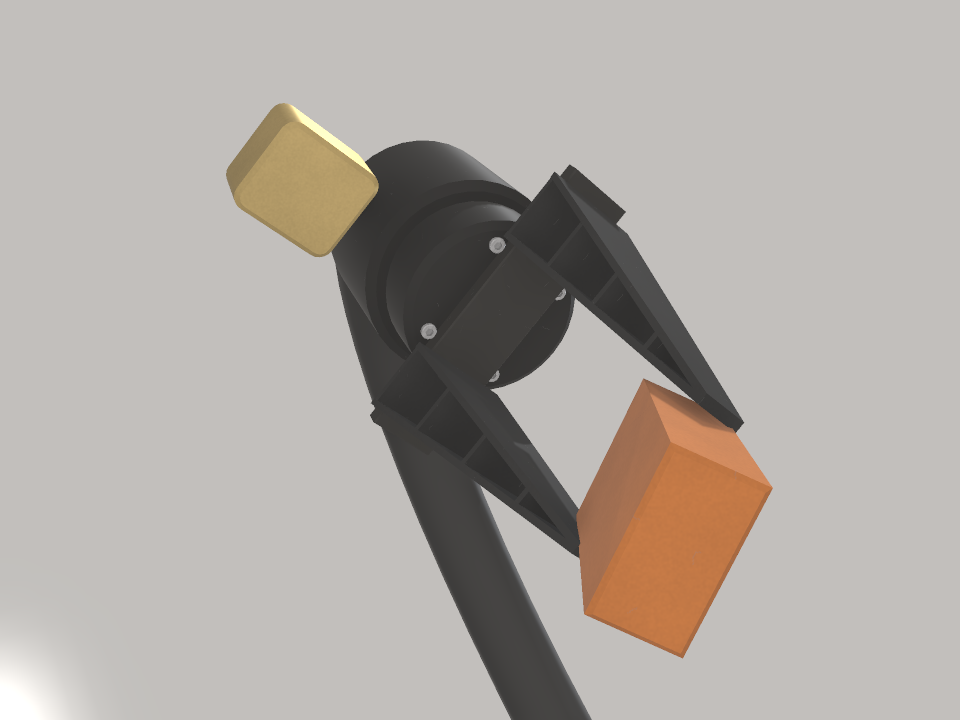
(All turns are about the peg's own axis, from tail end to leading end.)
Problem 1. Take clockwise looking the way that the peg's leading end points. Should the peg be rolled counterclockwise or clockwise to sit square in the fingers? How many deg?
Counterclockwise, 14°

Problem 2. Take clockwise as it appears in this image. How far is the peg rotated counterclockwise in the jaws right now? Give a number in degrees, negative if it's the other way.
14
